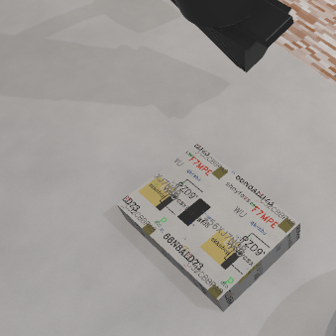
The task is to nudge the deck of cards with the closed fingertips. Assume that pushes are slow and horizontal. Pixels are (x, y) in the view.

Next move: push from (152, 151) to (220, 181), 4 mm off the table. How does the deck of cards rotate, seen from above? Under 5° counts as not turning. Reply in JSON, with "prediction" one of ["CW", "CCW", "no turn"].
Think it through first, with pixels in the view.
In the view, it goes mostly right.
The center of mass is at (209, 221). Projected to the push's height, it's at (210, 225).
The push's line passes above the center of mass.
Pushing right, above the center of mass, turns it clockwise.
Answer: {"prediction": "CW"}
